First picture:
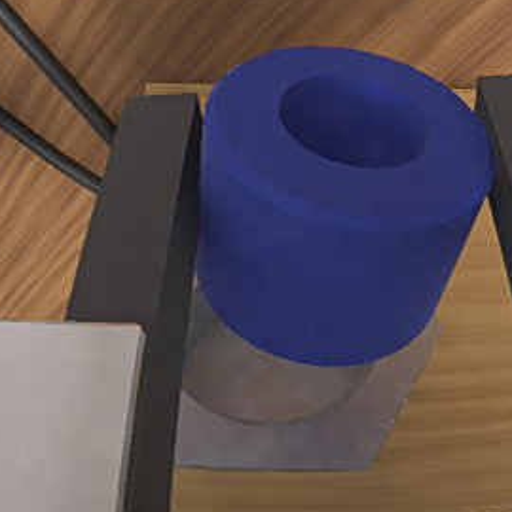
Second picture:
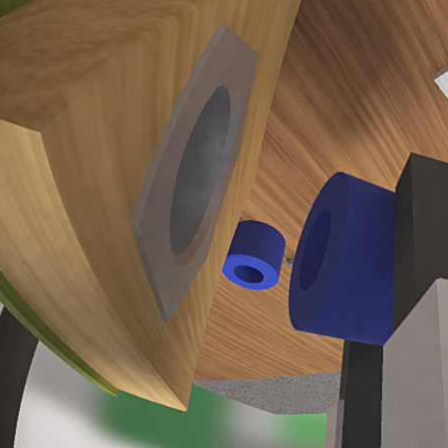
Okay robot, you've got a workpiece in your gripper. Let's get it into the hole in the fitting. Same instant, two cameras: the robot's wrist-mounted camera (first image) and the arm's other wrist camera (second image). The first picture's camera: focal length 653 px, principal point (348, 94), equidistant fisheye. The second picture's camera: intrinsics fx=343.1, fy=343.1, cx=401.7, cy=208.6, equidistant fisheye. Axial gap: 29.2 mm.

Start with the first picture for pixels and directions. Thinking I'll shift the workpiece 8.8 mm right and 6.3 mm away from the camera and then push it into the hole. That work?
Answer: No. That move goes the wrong way. Swing the workpiece's back end 8° left and 3° towards the camera, pivoting on its leading end. Shift the workpiece 8.8 mm left and 6.3 mm away from the camera. Then guide it straight in.
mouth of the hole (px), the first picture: (270, 327)
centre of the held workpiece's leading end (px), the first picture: (319, 262)
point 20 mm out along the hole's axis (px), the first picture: (266, 266)
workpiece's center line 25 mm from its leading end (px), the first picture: (349, 140)
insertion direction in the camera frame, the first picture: [-0.06, 0.80, 0.60]
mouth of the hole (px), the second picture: (208, 172)
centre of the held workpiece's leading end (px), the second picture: (313, 249)
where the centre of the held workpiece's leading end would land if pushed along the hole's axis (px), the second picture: (198, 217)
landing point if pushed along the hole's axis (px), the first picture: (315, 354)
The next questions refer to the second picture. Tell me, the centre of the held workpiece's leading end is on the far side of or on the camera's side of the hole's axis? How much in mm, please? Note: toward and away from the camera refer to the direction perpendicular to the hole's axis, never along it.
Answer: far side, 2.8 mm
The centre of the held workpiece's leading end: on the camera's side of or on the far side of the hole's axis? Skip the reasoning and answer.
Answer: far side
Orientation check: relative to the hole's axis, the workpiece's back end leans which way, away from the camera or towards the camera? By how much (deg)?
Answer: away, 8°
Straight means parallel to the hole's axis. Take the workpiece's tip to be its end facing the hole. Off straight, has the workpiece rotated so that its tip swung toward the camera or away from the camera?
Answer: Toward the camera
